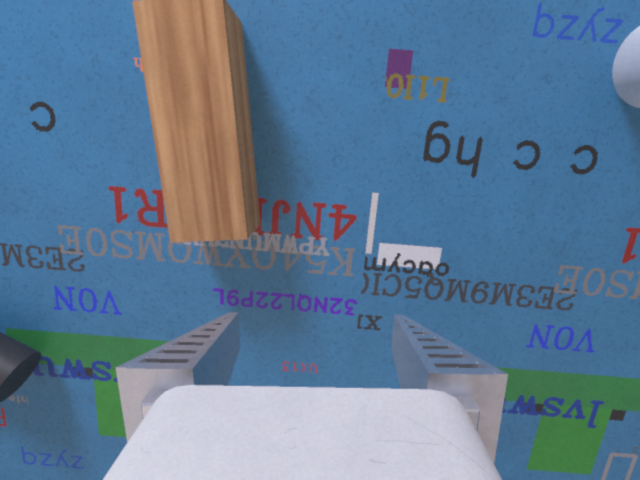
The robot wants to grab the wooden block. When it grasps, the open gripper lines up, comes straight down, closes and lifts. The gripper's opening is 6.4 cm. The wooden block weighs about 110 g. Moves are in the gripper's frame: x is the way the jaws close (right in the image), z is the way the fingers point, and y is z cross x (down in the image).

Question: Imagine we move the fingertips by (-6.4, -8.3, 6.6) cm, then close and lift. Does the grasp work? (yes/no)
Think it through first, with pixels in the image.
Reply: Open fingertips: (142, 127) and (260, 128)
Their height above the table: 1.9 cm
Way in: clear.
The fingers overlap it by 1.9 cm from their tips.
Width at the pads: 4.1 cm
Once gripped, the pads press on it head-on.
Weight: about 110 g
Center of mass: (206, 130), 0.1 cm horizontally from the middle of where it's gripped
The pads can hold that.
Answer: yes
